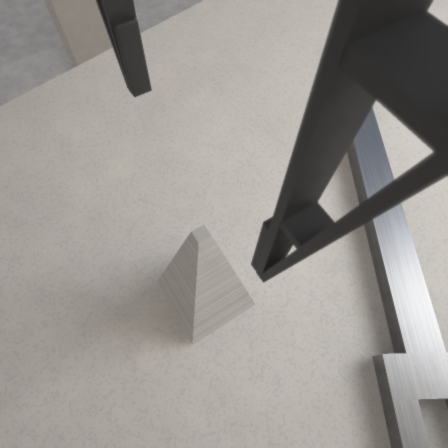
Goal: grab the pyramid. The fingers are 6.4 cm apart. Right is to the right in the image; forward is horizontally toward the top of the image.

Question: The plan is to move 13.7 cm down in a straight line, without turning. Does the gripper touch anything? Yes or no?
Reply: Yes
